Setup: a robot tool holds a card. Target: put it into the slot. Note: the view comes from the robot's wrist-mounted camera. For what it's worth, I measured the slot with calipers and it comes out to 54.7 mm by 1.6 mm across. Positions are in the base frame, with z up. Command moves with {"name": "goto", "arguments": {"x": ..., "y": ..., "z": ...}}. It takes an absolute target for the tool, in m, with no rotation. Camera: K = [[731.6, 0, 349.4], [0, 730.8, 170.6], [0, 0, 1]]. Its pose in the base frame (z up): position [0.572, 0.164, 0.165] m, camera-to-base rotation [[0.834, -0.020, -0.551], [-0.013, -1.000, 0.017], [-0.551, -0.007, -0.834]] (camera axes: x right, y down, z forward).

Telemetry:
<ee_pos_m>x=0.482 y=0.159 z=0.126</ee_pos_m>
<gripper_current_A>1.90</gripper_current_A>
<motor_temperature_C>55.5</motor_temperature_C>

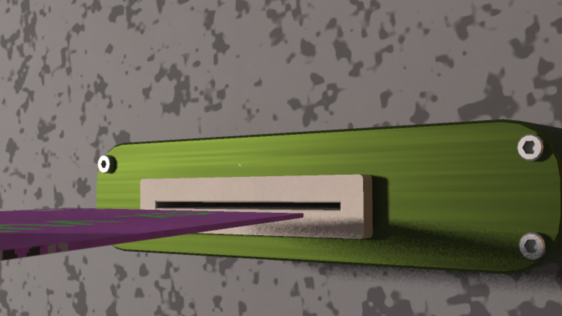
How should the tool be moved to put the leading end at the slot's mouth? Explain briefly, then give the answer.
Now at x=0.482 y=0.159 z=0.126
Move by x=0.001 y=0.001 z=-0.017
x: 0.482 + 0.001 = 0.483
y: 0.159 + 0.001 = 0.160
z: 0.126 - 0.017 = 0.109
Final answer: {"name": "goto", "arguments": {"x": 0.483, "y": 0.160, "z": 0.109}}
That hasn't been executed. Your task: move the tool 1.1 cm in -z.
{"name": "goto", "arguments": {"x": 0.482, "y": 0.159, "z": 0.115}}
